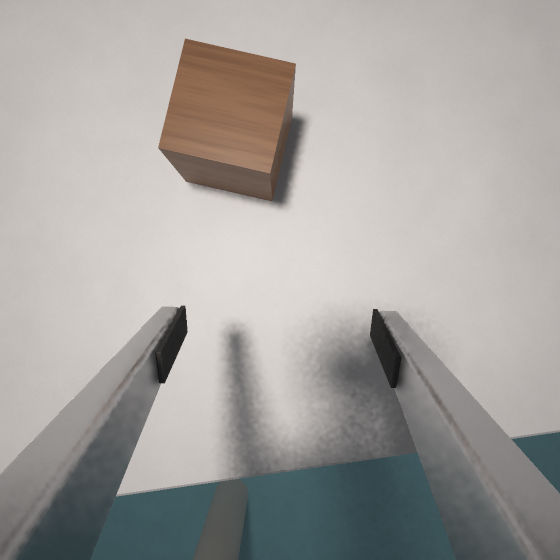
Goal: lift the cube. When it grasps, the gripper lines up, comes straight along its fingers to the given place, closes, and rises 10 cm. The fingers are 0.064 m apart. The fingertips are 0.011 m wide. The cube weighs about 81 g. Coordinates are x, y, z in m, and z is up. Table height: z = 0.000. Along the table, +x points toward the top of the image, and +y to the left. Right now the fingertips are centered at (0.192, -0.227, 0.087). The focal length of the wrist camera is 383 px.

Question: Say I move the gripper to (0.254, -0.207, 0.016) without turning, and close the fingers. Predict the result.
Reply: It slips out as the fingers close.
